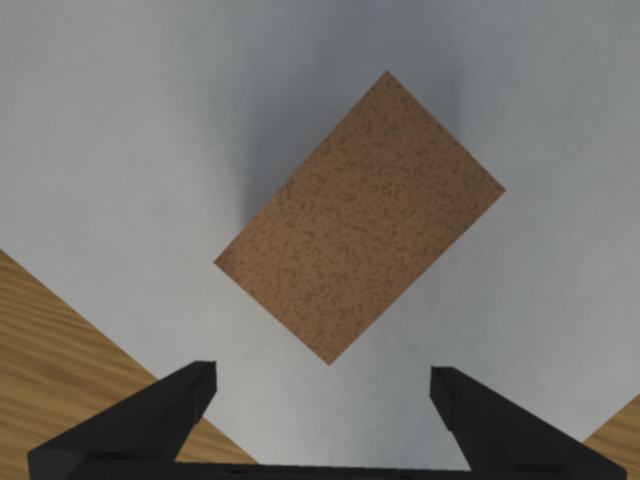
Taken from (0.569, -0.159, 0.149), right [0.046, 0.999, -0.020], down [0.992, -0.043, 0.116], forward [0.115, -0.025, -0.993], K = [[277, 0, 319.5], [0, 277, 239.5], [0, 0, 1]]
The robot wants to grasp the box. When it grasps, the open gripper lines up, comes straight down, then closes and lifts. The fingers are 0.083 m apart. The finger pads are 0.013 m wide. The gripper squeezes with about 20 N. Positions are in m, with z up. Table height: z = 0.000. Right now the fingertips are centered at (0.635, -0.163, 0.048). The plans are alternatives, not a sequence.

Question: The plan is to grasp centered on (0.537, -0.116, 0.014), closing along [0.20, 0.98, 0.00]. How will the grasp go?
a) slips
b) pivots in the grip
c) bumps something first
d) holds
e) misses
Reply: a

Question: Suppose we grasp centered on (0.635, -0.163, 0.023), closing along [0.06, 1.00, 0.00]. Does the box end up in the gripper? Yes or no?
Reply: No

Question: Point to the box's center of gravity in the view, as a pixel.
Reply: (351, 224)

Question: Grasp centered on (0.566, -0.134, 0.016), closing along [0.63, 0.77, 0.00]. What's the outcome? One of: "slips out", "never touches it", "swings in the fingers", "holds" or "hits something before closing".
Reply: holds

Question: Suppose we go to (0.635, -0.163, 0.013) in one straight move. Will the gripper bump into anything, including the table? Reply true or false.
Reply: false

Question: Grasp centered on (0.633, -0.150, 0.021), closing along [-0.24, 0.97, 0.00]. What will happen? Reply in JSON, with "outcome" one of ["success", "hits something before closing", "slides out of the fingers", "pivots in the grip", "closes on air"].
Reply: {"outcome": "slides out of the fingers"}

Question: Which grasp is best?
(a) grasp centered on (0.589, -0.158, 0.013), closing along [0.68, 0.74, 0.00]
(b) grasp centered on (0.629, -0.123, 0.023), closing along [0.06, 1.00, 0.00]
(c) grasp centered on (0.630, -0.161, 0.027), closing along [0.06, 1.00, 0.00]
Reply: (a)

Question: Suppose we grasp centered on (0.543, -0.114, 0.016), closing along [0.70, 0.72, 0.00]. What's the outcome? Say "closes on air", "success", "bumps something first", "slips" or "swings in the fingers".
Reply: success

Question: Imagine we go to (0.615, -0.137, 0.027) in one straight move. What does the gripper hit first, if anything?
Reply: The box

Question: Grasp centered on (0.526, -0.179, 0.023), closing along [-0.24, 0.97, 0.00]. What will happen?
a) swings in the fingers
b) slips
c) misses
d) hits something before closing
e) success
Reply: d

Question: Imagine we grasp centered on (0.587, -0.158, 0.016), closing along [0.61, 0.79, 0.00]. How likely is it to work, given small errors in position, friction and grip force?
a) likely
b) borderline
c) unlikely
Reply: a

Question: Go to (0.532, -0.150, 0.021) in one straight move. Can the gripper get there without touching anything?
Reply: No

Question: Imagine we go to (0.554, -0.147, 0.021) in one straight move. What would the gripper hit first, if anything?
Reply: The box
